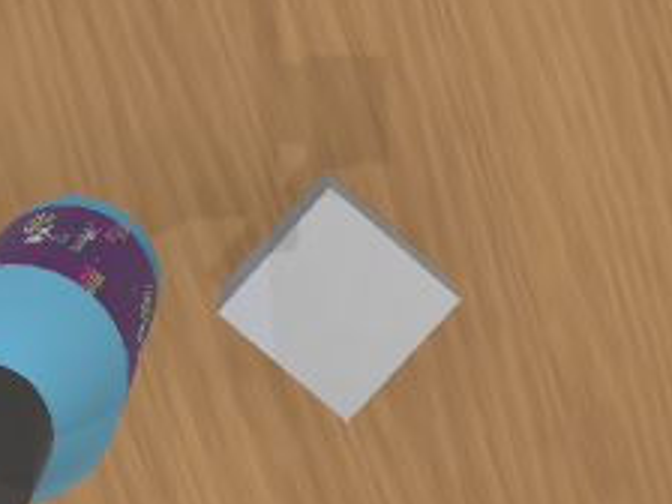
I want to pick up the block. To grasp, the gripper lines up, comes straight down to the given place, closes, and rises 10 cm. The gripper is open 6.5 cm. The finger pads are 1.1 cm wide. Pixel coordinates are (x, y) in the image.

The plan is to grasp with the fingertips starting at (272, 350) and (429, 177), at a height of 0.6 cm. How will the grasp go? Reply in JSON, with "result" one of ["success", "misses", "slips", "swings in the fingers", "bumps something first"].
{"result": "success"}
